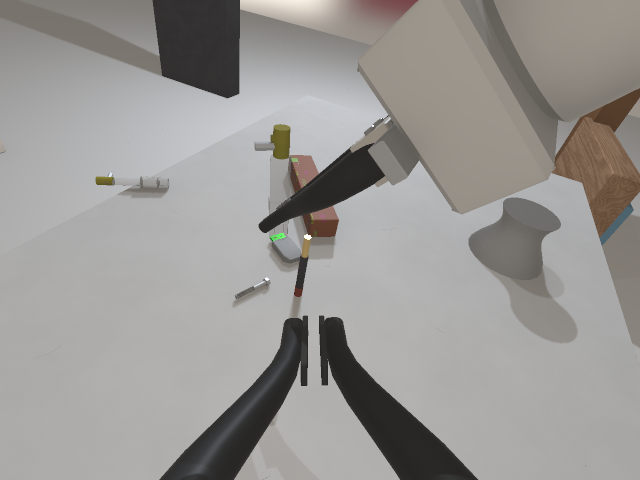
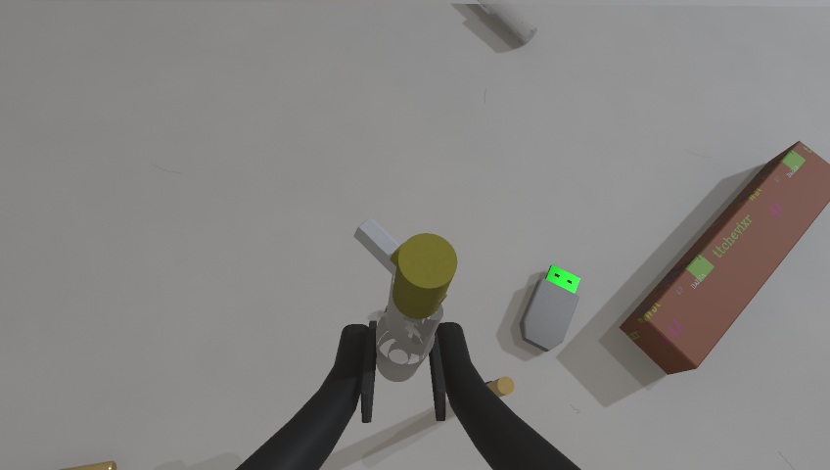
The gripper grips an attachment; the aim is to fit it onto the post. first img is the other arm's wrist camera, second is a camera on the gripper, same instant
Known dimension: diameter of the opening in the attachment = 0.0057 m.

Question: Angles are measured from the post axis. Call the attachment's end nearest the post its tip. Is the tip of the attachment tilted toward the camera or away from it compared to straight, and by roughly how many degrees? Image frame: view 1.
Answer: Toward the camera, 2°

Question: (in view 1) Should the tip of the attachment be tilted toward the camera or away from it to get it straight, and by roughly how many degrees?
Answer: Away from the camera, 2°

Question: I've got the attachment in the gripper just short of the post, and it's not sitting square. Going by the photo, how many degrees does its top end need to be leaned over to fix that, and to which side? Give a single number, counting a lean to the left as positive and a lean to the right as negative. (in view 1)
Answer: -3°

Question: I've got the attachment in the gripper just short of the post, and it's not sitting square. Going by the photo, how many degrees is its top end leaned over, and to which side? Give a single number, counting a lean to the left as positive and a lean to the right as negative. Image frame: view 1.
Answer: 3°

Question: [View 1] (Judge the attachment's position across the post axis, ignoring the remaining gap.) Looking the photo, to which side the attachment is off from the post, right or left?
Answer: Left

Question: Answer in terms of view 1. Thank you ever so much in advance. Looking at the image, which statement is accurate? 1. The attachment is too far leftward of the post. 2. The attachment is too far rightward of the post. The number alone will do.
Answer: 1

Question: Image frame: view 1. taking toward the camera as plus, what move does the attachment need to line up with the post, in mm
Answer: -28.5 mm
